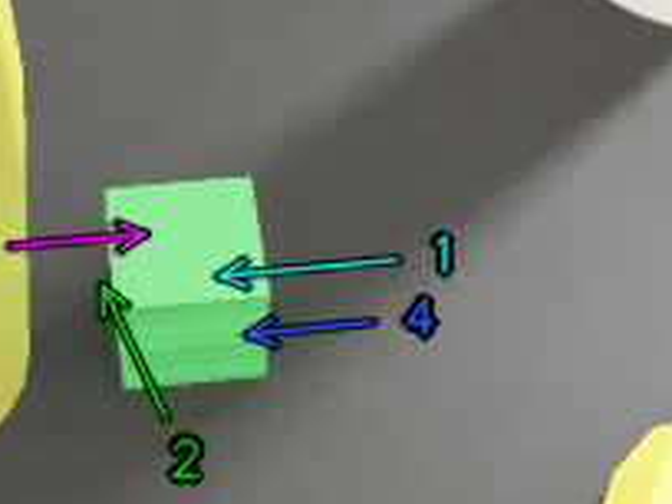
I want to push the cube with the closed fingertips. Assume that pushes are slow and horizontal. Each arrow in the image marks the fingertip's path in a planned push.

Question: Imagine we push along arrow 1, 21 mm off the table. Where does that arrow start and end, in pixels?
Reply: From (397, 259) to (220, 276)

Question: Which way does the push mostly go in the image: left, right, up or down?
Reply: left

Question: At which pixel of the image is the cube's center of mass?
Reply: (187, 283)

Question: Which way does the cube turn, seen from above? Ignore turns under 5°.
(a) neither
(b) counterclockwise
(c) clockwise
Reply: a
